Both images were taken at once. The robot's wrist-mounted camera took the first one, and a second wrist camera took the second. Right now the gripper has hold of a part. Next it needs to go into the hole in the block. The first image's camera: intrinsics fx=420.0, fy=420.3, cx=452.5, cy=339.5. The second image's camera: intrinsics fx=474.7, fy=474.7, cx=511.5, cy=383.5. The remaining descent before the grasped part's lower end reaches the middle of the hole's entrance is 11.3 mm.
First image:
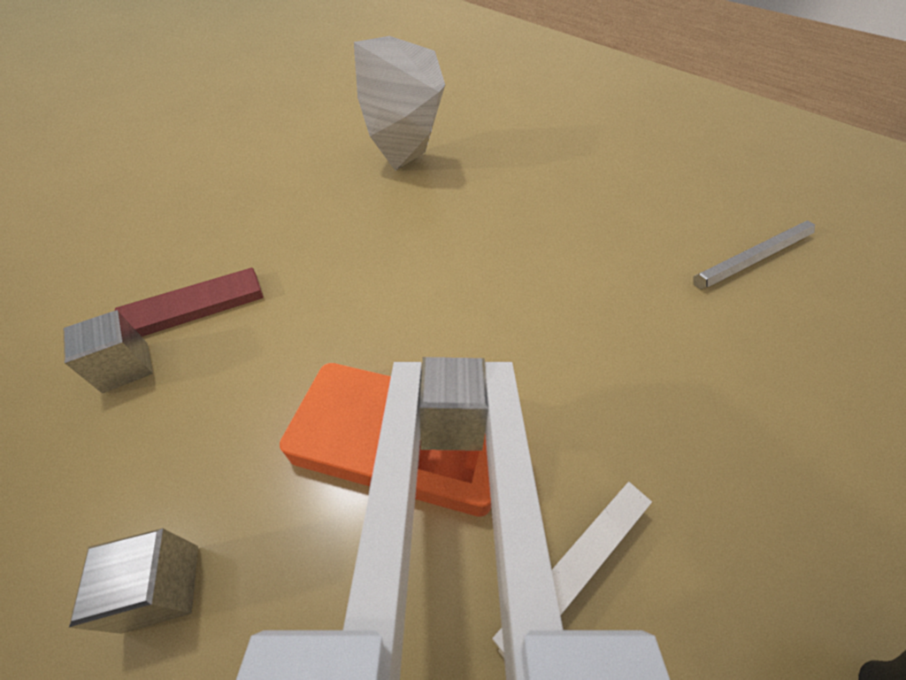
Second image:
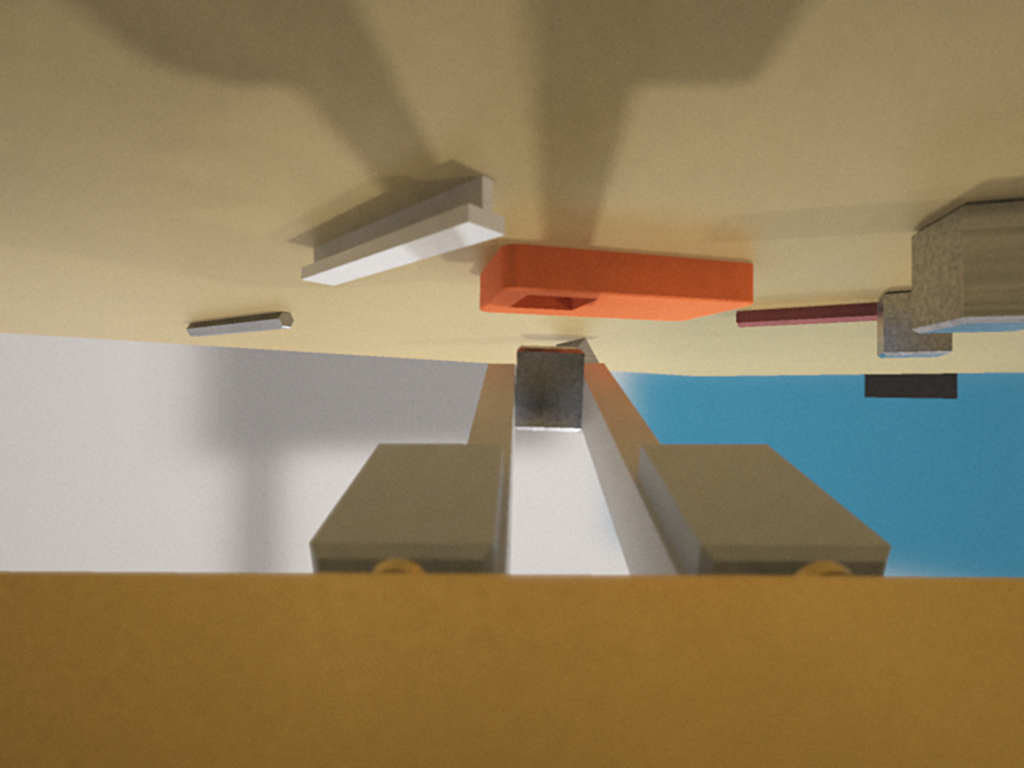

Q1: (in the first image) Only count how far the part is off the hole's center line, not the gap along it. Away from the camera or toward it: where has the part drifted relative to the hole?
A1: Away from it
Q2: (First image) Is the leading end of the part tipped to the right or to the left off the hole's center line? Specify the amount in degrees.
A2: left, 1°
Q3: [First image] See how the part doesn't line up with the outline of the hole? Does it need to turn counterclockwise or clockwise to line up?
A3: clockwise
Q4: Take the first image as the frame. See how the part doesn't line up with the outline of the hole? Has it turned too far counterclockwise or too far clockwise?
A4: counterclockwise
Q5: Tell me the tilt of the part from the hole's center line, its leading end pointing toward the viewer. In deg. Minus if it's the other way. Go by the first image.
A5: 7
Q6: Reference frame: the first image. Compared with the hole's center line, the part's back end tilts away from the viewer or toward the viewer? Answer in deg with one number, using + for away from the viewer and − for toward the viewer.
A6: 7
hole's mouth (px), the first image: [449, 446]
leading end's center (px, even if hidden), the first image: [451, 426]
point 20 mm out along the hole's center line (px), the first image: [449, 415]
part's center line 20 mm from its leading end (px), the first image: [453, 381]
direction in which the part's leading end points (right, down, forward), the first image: [-0.03, 0.72, 0.70]
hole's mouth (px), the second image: [551, 303]
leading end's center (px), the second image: [549, 347]
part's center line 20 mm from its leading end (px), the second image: [546, 421]
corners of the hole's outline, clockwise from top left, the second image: [509, 307], [527, 294], [599, 298], [572, 310]
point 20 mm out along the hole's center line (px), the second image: [551, 380]
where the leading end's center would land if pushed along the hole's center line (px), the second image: [549, 304]
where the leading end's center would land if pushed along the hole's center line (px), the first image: [451, 443]
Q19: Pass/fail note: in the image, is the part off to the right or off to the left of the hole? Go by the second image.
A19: Off to the left
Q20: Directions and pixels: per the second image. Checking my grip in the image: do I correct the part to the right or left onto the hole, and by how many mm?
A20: Right, 1 mm
